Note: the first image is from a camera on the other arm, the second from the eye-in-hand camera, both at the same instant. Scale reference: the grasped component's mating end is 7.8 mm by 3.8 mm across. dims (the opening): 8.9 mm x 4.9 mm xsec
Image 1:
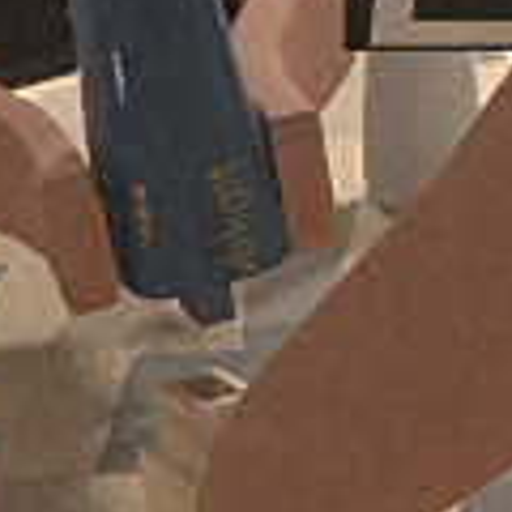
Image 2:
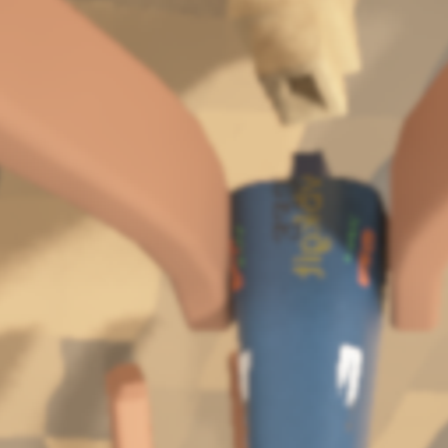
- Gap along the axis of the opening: 9 mm
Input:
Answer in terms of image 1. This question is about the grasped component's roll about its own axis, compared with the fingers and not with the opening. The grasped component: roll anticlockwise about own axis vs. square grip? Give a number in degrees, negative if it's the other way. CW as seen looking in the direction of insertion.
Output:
+8
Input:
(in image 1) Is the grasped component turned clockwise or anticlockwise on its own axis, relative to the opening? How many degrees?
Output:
Clockwise, 4°
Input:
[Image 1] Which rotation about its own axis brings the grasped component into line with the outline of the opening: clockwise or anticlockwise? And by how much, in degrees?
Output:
Anticlockwise, 4°
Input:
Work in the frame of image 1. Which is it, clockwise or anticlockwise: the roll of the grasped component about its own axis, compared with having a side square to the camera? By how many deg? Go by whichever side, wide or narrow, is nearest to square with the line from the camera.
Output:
Can't tell exactly from this view: somewhere between 6° anticlockwise and 34° anticlockwise. I'd look again from closer, or from another side.
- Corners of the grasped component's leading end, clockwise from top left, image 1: (179, 307), (211, 296), (236, 319), (203, 330)
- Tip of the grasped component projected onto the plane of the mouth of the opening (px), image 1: (215, 391)
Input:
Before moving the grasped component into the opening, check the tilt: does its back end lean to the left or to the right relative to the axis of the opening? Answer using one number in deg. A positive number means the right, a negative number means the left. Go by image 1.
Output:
-5
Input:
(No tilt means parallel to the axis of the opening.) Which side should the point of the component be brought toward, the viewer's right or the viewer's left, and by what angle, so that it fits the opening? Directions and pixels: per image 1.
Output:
The viewer's left, 5°
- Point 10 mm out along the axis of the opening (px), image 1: (198, 298)
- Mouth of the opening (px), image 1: (208, 387)
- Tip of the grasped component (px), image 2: (312, 164)
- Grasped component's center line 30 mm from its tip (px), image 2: (308, 405)
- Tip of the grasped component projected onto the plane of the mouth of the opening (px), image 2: (306, 104)
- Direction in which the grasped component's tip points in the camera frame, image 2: [0.00, -0.96, 0.27]
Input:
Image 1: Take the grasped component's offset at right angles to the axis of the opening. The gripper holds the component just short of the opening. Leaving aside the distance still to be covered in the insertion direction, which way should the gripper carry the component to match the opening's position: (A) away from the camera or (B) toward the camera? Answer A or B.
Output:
A
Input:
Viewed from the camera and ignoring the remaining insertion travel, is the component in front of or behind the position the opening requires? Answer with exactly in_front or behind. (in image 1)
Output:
in_front
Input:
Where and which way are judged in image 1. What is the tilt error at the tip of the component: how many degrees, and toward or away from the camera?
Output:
6° away from the camera
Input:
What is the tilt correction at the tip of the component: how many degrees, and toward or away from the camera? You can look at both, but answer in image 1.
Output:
6° toward the camera
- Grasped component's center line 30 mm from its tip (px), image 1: (149, 30)
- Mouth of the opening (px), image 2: (302, 96)
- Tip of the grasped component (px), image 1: (207, 313)
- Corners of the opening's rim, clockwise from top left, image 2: (272, 81), (312, 72), (330, 111), (292, 119)
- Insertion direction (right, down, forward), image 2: [-0.11, -0.93, 0.36]
